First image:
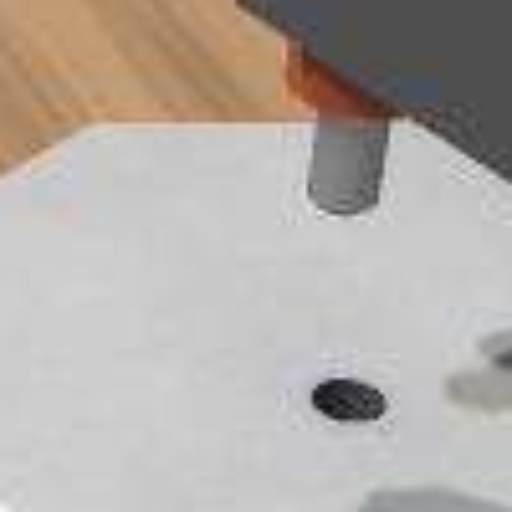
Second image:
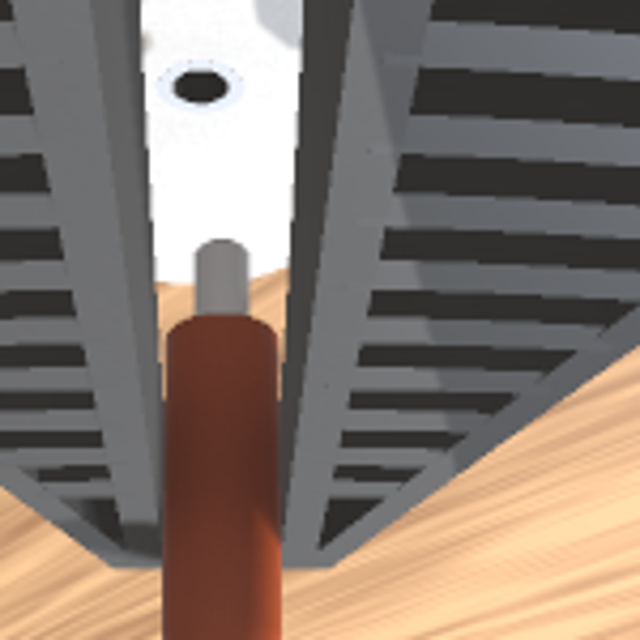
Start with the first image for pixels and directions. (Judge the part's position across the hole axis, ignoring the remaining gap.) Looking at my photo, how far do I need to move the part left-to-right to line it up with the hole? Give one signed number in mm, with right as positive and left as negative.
+3 mm
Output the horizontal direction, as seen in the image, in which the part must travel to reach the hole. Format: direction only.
right
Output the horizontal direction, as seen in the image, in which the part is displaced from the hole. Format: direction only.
left
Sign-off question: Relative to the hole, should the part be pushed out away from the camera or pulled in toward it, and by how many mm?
Out away from the camera, 1 mm
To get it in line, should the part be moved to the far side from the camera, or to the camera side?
To the far side from the camera, 1 mm.
